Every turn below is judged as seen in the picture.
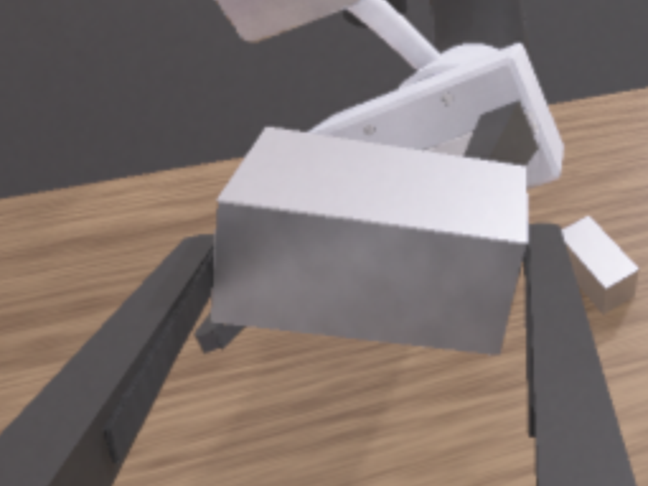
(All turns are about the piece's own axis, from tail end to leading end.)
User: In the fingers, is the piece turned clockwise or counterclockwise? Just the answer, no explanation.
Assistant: Clockwise
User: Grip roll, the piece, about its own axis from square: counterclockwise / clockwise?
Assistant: Clockwise
